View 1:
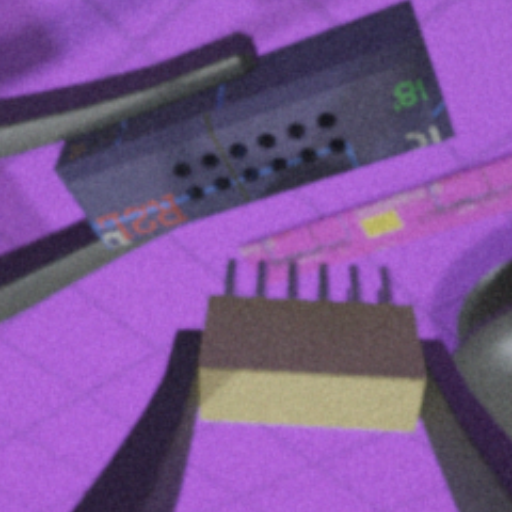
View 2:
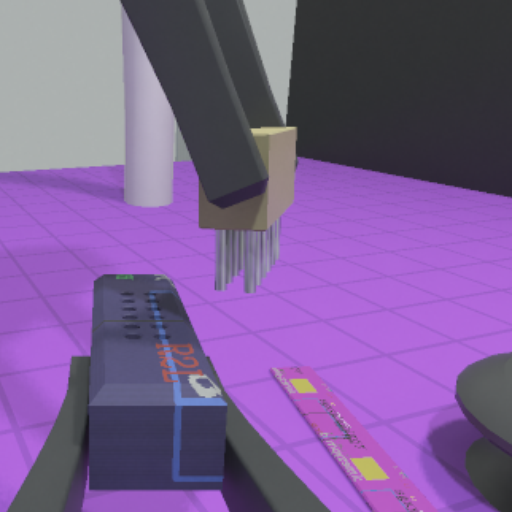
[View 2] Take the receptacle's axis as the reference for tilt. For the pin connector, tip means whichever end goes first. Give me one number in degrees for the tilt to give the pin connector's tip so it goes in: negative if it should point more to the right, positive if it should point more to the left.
+2°
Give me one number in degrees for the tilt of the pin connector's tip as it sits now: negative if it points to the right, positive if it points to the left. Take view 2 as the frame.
-2°
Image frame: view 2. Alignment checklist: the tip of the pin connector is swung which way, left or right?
right
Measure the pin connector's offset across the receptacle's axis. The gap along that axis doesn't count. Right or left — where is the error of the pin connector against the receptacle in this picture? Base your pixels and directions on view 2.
Right
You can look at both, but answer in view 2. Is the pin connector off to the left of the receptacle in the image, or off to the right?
It's off to the right.
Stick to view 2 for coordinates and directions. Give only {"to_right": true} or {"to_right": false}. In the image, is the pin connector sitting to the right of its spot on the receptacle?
{"to_right": true}
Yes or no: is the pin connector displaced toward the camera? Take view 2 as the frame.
No
